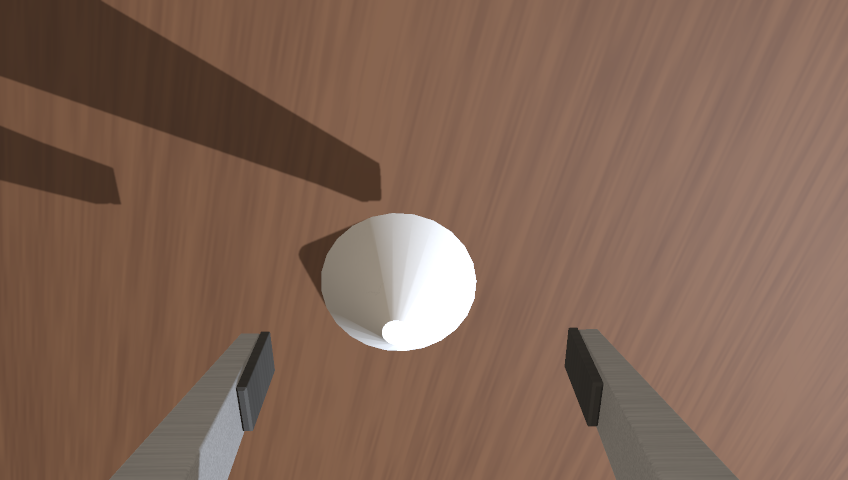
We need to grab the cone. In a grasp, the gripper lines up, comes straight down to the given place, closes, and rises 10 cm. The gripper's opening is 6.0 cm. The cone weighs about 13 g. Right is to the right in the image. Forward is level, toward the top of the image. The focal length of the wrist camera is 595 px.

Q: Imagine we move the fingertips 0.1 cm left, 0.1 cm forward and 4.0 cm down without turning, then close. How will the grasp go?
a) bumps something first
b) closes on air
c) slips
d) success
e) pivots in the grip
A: c

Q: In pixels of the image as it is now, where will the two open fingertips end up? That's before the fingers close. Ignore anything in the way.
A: (303, 263) and (529, 261)

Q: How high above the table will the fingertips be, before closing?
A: 0.8 cm

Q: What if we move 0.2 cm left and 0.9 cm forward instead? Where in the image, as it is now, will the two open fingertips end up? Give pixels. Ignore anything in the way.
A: (260, 311) and (562, 307)

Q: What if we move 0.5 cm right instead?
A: (299, 350) and (592, 346)

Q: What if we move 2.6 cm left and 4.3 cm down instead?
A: (211, 261) and (433, 259)

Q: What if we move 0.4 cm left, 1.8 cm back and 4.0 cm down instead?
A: (297, 324) and (513, 321)

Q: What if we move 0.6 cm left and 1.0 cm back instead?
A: (250, 390) and (534, 386)

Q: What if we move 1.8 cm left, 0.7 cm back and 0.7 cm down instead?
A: (201, 360) and (472, 356)

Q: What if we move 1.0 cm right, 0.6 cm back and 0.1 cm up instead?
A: (325, 378) and (615, 374)
